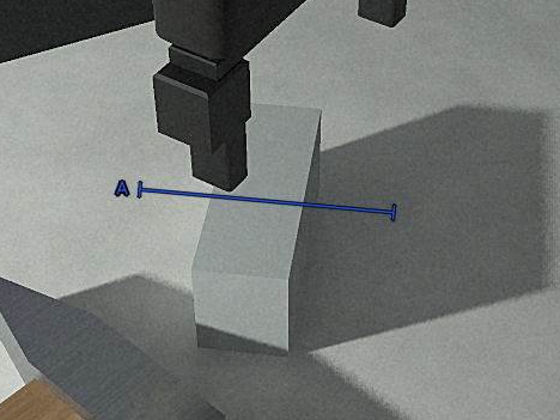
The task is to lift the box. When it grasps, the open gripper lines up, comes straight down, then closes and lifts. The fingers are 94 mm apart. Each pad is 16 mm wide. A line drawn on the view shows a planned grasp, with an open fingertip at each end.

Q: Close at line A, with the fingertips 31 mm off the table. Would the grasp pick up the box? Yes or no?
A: Yes
